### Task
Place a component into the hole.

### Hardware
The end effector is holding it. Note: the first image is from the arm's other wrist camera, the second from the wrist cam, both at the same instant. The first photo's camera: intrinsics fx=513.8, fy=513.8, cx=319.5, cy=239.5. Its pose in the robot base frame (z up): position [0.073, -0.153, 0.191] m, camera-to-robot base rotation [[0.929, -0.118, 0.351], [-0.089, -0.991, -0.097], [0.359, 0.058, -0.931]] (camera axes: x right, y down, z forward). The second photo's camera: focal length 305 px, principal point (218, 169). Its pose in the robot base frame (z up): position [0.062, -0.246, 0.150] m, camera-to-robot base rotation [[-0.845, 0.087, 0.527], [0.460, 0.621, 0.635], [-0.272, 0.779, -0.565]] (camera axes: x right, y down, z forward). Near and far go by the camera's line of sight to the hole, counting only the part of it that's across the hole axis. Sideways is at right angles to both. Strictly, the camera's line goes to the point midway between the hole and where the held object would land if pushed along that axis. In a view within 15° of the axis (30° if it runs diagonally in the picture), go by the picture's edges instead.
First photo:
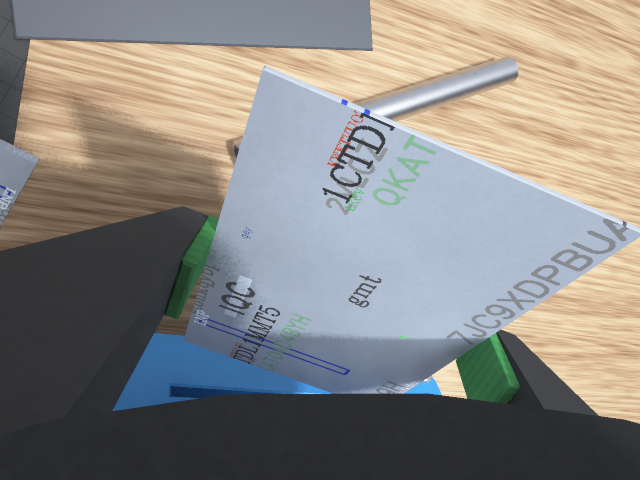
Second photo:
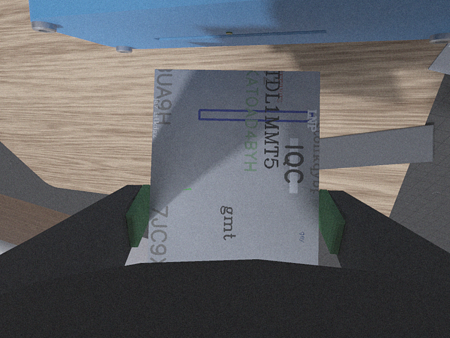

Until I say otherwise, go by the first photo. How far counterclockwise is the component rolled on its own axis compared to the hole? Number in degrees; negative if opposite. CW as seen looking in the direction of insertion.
-17
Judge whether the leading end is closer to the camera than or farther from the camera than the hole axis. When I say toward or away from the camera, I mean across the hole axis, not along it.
closer
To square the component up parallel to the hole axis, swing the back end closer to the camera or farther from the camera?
farther
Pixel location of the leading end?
(284, 374)
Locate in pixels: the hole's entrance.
(276, 397)
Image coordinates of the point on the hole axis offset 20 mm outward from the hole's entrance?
(302, 354)
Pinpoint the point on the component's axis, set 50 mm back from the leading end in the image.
(357, 285)
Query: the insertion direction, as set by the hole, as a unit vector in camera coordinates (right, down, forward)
[-0.37, 0.71, 0.60]
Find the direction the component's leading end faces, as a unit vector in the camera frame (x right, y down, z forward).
[-0.32, 0.53, 0.78]
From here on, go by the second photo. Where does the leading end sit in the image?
(236, 70)
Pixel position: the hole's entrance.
(233, 35)
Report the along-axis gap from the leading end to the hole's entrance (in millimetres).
10.7 mm
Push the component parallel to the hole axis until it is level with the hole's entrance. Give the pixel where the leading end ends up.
(238, 35)
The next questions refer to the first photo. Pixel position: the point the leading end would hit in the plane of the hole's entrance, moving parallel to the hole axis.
(271, 396)
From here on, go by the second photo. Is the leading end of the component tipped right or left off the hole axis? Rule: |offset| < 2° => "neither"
neither
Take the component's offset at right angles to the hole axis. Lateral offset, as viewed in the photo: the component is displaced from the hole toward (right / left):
Right
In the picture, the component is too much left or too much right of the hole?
Too much right
